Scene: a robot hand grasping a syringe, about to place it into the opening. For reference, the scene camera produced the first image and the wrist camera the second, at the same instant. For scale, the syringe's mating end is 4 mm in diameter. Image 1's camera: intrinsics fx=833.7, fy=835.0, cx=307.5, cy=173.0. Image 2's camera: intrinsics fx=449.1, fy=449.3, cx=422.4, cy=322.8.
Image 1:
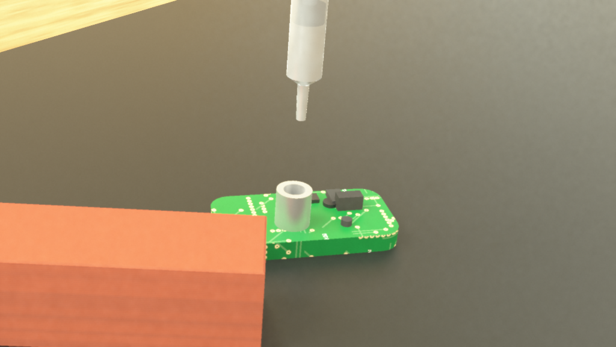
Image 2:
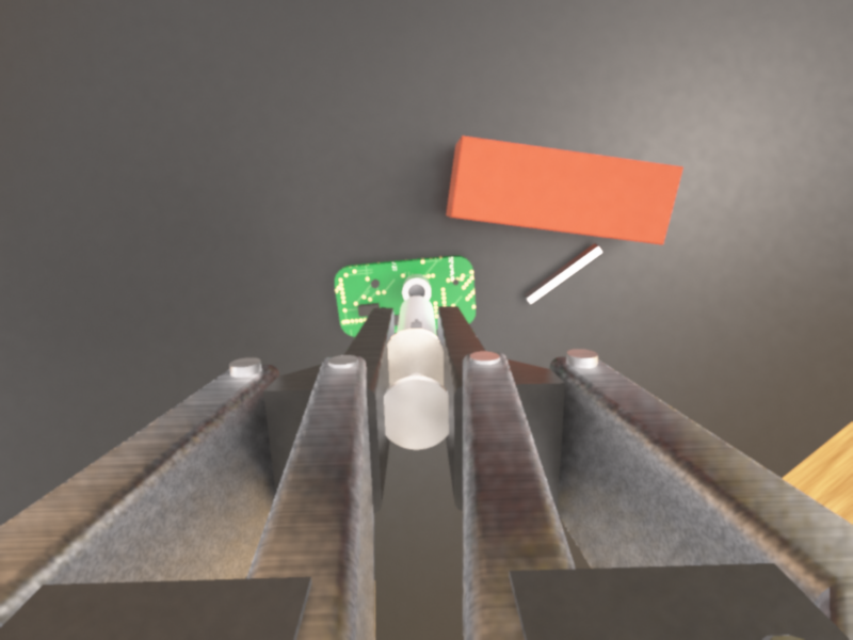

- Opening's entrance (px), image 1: [294, 189]
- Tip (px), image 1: [300, 119]
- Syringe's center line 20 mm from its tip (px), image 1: [305, 62]
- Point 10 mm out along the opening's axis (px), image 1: [296, 164]
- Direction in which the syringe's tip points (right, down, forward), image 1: [-0.07, 0.88, 0.46]
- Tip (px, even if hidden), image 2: [416, 302]
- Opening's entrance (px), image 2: [416, 292]
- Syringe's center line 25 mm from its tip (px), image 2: [416, 318]
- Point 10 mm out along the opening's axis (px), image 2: [416, 297]
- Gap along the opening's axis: 27.9 mm
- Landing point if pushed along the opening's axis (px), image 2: [416, 289]
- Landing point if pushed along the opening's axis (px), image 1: [295, 191]
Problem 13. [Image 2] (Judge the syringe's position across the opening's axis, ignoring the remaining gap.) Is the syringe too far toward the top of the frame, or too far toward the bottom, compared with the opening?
Too far toward the top
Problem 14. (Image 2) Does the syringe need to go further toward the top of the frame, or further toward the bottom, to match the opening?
Further toward the bottom
